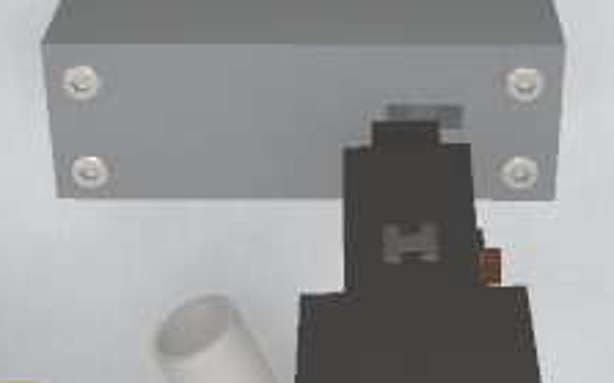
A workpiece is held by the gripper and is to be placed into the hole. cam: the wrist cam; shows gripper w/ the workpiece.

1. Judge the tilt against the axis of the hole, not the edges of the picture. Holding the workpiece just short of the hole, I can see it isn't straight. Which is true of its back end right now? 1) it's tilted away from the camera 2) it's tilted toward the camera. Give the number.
1

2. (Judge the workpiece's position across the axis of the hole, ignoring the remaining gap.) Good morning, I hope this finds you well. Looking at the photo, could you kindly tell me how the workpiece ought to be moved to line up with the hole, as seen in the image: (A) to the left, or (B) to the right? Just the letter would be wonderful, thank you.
B

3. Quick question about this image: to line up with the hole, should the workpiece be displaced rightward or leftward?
It should be displaced rightward.
